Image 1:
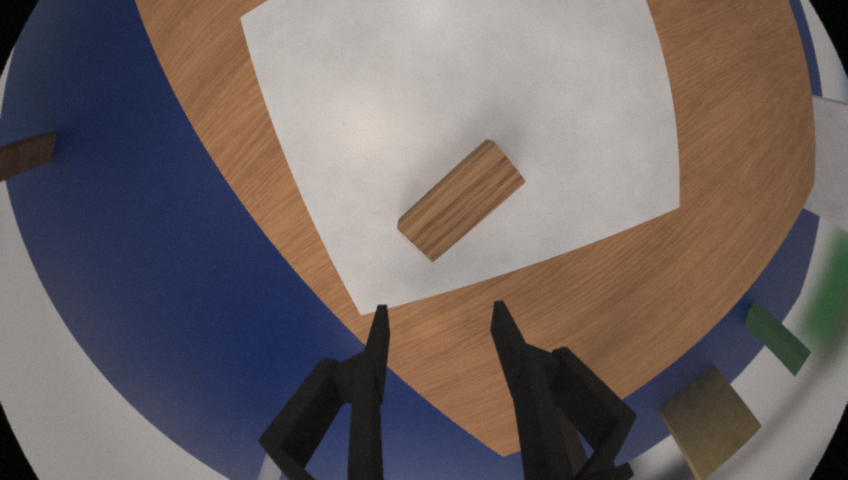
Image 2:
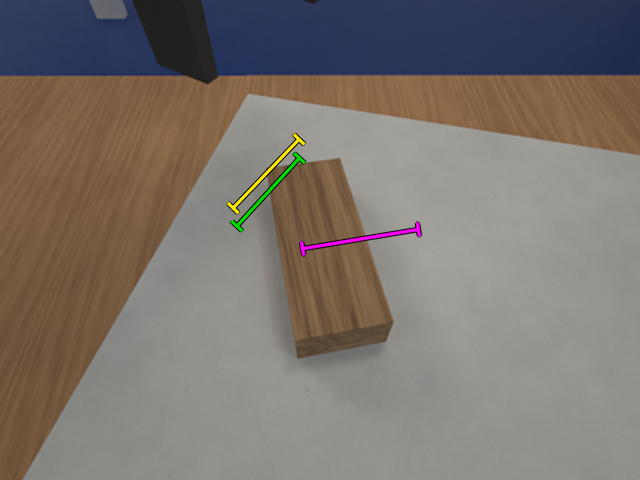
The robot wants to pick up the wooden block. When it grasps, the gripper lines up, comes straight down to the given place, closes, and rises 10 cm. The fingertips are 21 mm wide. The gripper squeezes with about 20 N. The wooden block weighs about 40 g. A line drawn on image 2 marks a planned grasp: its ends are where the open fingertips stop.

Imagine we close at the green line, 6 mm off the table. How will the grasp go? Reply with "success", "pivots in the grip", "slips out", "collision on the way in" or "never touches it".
slips out
